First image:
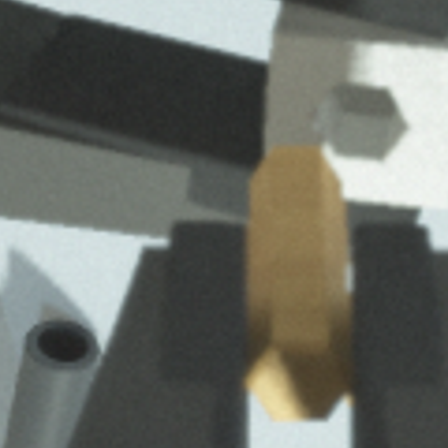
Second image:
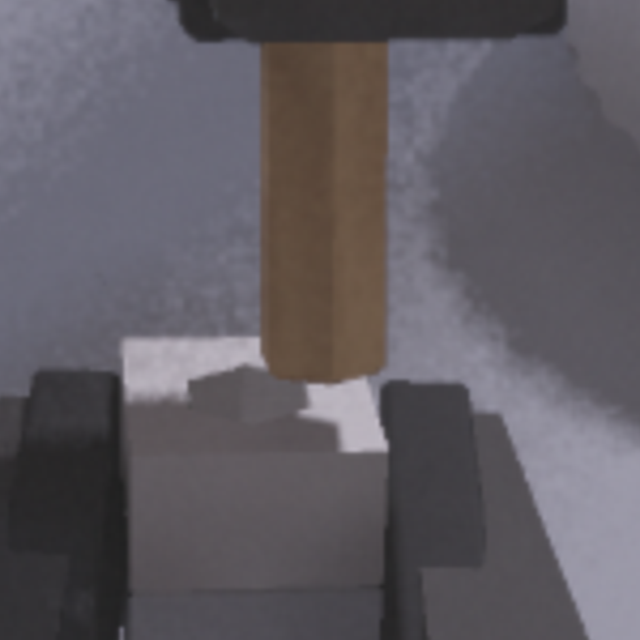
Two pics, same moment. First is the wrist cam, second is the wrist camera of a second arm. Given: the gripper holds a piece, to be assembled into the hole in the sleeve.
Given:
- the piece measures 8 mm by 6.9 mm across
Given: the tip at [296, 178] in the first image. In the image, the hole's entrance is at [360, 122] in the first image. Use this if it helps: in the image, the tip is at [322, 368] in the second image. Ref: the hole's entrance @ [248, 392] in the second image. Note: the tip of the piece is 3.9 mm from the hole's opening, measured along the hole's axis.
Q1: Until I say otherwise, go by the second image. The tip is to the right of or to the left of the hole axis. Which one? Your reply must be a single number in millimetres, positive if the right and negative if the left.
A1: 4.5
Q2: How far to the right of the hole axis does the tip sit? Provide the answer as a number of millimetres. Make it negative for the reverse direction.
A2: 4.5
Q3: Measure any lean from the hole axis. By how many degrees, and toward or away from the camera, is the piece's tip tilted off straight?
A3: 8 degrees, toward the camera.
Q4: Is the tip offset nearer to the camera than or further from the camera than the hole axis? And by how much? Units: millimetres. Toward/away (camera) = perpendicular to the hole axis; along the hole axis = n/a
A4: nearer, 4.4 mm
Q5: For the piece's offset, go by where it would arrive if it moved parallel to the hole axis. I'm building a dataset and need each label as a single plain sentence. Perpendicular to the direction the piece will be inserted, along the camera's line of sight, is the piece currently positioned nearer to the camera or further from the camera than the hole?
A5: It is positioned nearer to the camera.
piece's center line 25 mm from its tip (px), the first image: [299, 346]
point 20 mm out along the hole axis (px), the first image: [335, 245]
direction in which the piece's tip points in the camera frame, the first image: [0.02, -0.42, 0.91]
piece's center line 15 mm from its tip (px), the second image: [322, 121]
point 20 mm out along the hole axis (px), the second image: [253, 86]
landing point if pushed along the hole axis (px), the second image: [320, 426]
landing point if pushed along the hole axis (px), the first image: [302, 156]
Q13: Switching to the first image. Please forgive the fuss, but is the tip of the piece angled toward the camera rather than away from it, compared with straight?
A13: No
